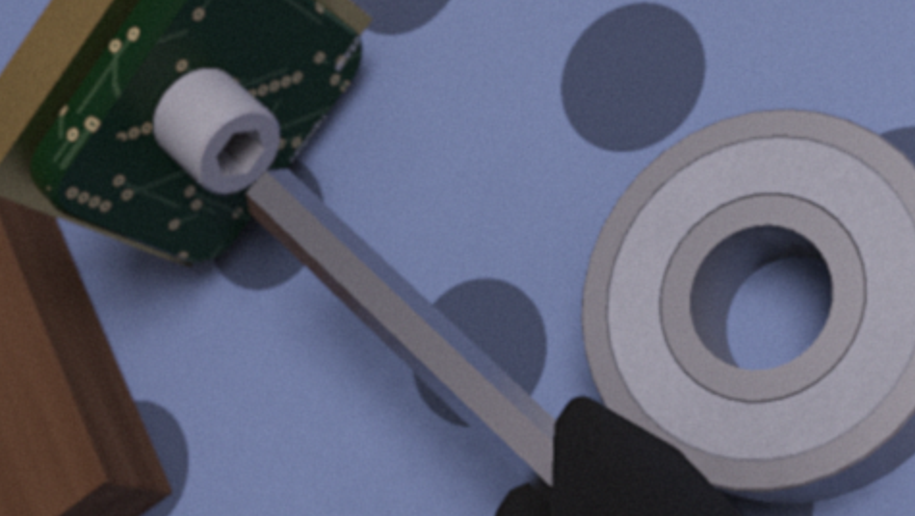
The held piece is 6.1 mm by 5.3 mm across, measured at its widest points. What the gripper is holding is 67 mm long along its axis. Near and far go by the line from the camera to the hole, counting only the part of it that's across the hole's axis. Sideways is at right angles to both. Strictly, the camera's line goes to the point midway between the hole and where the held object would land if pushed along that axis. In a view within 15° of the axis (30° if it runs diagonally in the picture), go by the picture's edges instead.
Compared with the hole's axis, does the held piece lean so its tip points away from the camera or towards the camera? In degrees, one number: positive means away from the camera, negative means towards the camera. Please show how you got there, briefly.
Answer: Tip at (267, 189)
30 mm back along its center line: (452, 366)
If it were straight, that would be at (450, 361)
The difference has a component of 5.2 px away from the camera
At about 4.92 px/mm, that's 5.2 / 4.92 = 1.1 mm
Its rear end leans asin(1.1 / 30) = 2° that way, so its tip points towards the camera
So: -2

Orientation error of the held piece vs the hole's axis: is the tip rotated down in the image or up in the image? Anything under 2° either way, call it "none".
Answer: none

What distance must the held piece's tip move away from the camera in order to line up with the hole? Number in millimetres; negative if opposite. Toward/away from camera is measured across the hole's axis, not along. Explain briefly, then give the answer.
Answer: Tip at (267, 189), hole at (240, 153)
Gap along the axis ≈ 9.1 mm
Pushed straight in, it lands at (216, 142)
Its miss has a component of 24.9 px towards the camera
Scale that way ≈ 6.29 px/mm
Offset = 24.9 / 6.29 = 4.0 mm
So: 4.0
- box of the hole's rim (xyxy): [216, 129, 263, 176]
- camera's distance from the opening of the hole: 16.3 cm
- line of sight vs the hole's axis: 50°
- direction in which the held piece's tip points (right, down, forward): [-0.69, -0.64, 0.34]
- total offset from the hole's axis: 4.1 mm
